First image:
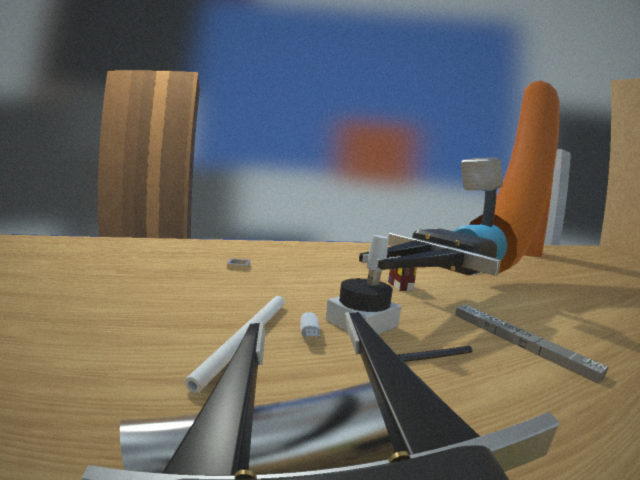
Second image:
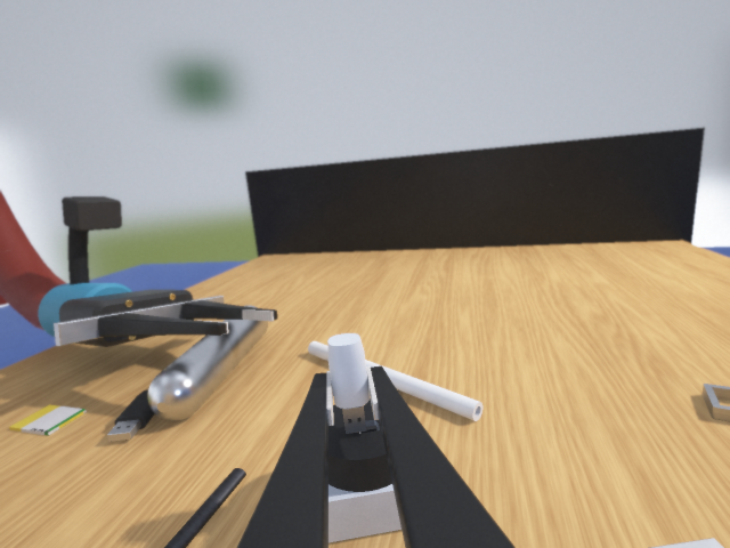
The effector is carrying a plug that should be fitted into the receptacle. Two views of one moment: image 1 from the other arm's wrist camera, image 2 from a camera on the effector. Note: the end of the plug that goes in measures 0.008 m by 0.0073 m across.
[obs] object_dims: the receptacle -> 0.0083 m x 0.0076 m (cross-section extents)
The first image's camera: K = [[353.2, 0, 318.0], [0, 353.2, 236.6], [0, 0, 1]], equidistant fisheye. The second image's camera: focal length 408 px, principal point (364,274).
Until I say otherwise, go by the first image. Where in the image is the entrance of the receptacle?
(365,284)
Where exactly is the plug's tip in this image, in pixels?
(372,284)
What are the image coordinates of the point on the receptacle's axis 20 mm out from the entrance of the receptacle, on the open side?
(368,260)
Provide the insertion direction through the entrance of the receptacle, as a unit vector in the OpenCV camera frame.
[-0.08, 0.98, 0.18]
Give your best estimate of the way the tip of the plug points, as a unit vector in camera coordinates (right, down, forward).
[-0.13, 0.98, 0.17]
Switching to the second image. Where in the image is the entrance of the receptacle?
(368,426)
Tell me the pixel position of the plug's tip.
(355,426)
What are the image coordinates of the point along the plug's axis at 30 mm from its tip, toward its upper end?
(346,358)
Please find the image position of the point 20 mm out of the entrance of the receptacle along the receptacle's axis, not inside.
(364,380)
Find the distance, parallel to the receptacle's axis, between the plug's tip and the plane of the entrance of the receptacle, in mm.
1.8 mm
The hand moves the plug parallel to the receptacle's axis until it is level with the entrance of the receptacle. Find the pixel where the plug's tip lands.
(356,431)
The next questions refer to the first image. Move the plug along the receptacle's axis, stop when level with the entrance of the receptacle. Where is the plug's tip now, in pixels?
(372,286)
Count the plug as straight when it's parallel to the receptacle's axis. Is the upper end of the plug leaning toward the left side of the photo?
No
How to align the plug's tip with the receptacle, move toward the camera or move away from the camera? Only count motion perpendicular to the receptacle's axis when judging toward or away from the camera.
Away
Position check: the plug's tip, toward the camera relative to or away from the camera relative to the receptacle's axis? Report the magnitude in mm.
Toward, 2.0 mm
